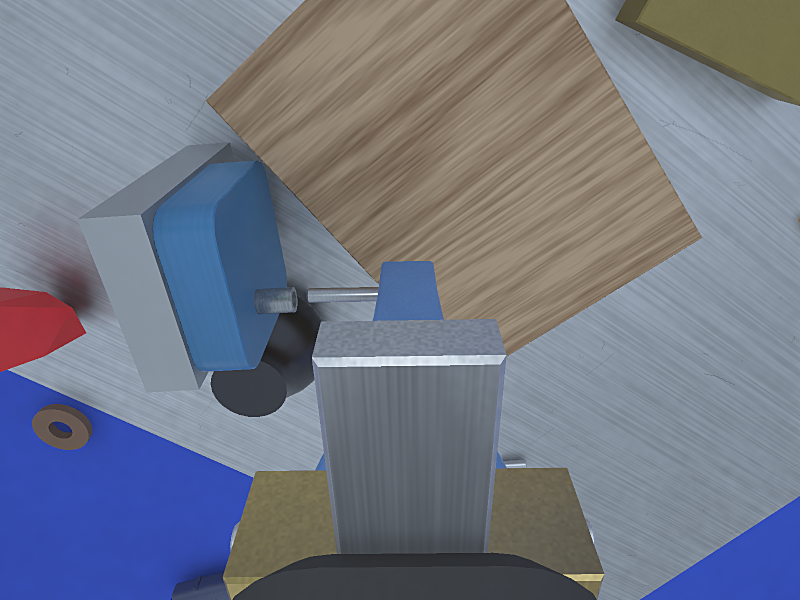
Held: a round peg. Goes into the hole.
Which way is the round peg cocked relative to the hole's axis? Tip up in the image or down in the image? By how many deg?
3 degrees up
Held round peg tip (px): (307, 295)
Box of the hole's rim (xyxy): [292, 291, 296, 307]
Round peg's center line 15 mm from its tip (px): (356, 294)
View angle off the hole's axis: 76 degrees
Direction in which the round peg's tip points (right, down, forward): [-1.00, 0.02, 0.02]
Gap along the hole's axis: 4.6 mm
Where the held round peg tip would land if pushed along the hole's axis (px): (292, 296)
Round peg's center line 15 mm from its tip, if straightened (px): (356, 292)
